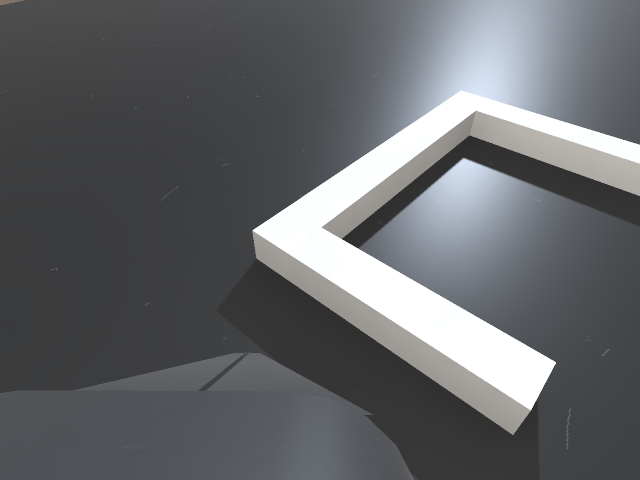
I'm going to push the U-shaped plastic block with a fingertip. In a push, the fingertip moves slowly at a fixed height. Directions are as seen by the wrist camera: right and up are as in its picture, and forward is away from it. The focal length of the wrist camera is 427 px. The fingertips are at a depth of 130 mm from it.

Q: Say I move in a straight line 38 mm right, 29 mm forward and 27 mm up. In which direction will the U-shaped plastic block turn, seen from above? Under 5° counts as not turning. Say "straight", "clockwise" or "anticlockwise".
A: straight

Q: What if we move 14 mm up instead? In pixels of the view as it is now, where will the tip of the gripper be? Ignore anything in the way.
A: [247, 316]
